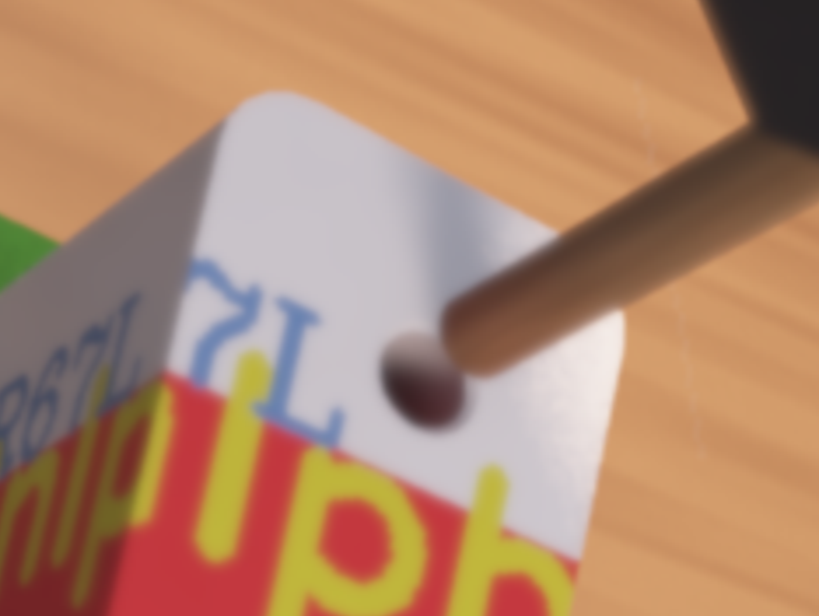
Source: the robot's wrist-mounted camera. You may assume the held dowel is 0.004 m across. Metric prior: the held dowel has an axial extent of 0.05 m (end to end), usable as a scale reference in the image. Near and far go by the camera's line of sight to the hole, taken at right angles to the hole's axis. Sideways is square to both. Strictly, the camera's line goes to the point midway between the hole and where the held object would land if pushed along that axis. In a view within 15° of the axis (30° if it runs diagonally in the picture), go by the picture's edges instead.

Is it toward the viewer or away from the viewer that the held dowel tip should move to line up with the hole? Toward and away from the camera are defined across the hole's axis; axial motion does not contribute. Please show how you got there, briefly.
Leading end at x=471, y=339, hole at x=427, y=377
Gap along the axis ≈ 0.1 mm
Pushed straight in, it lands at x=469, y=340
Its miss has a component of 55.6 px away from the viewer
Scale that way ≈ 17.2 px/mm
Offset = 55.6 / 17.2 = 3.2 mm
Answer: Toward
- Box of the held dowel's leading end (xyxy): [442, 307, 499, 372]
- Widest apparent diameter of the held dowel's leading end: 69 px
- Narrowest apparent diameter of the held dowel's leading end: 52 px
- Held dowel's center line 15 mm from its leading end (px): x=641, y=243
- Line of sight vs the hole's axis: 34°
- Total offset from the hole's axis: 3.3 mm
